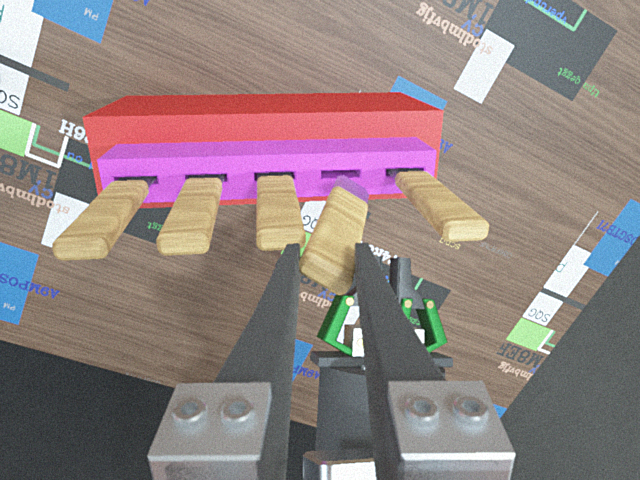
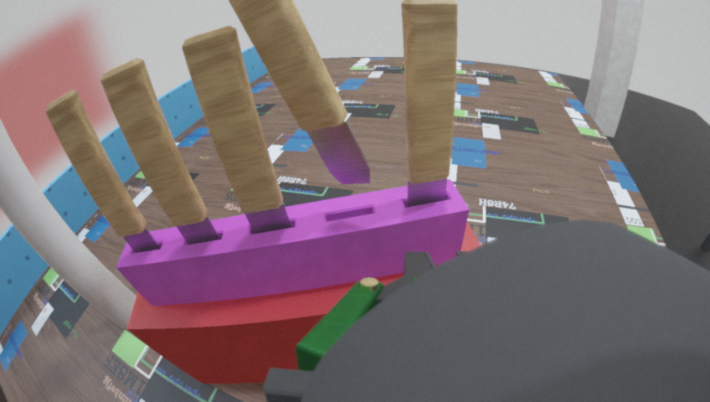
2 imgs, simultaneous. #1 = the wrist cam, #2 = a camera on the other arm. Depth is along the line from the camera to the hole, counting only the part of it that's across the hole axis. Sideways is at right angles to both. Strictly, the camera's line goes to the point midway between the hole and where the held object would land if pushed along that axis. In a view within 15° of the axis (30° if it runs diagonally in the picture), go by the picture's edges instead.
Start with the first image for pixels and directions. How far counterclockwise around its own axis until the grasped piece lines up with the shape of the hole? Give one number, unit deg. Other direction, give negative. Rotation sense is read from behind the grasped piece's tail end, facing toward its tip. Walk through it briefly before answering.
Across its tip, its midline runs from (343, 175) to (365, 188)
Matched to the hole, that would run from (341, 181) to (367, 182)
So it's rolled about 30° clockwise
Final answer: 30

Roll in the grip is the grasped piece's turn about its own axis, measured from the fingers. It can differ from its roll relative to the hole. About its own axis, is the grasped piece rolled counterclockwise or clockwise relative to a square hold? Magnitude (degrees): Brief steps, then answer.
Across its tip, its midline runs from (343, 175) to (365, 188)
Square in the fingers, that would run from (341, 181) to (367, 182)
So it's rolled about 31° clockwise
Final answer: Clockwise, 31°

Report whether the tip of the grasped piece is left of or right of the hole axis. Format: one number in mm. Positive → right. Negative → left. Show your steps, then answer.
Tip at (354, 182), hole at (340, 174)
Gap along the axis ≈ 17.1 mm
Pushed straight in, it lands at (349, 173)
Its miss has a component of 7.5 px right
Scale that way ≈ 1.67 px/mm
Offset = 7.5 / 1.67 = 4.5 mm
Final answer: 4.5
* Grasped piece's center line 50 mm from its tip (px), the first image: (344, 212)
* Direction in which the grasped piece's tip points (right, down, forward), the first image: [0.16, -0.40, 0.90]
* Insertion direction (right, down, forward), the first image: [-0.12, -0.40, 0.91]
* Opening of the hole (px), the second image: (349, 212)
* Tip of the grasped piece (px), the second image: (355, 183)
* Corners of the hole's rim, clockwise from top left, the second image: (324, 213), (372, 205), (374, 212), (325, 220)
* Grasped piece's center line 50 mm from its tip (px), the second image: (306, 89)
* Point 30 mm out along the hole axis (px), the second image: (341, 162)
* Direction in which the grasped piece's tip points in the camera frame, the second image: [0.36, 0.67, 0.64]
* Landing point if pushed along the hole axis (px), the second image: (359, 210)

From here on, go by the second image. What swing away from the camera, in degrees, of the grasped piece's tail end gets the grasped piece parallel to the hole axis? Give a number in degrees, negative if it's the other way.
1

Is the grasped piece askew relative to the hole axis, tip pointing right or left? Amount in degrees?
Right, 16°

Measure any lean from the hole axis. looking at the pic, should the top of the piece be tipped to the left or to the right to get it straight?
right
